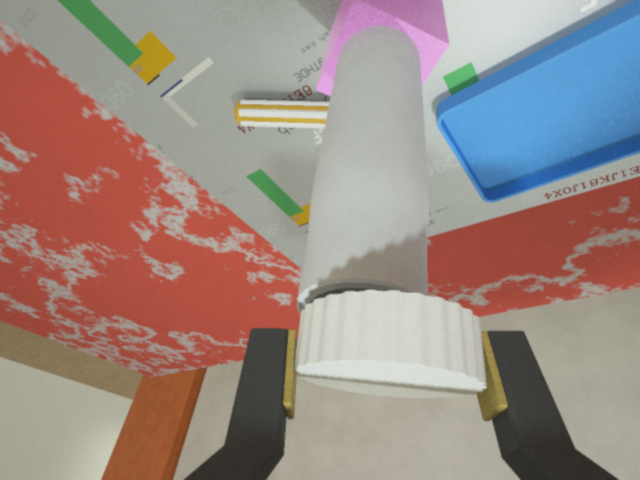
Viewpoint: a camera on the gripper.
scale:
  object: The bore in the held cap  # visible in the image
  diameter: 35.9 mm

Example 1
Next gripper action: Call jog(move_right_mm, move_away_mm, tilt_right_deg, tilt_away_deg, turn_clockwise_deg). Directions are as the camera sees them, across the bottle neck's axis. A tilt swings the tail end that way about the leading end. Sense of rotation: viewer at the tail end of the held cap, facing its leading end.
jog(-6.5, 4.4, 0, -8, 0)
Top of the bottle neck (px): (361, 315)
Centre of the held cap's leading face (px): (386, 323)
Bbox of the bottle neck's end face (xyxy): [299, 282, 426, 341]
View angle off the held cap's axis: 72.2°
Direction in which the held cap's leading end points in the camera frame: [0.10, -0.87, 0.49]
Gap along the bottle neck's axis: 3.8 mm
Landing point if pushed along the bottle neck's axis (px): (387, 309)
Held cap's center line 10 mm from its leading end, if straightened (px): (386, 364)
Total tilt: 7.7°
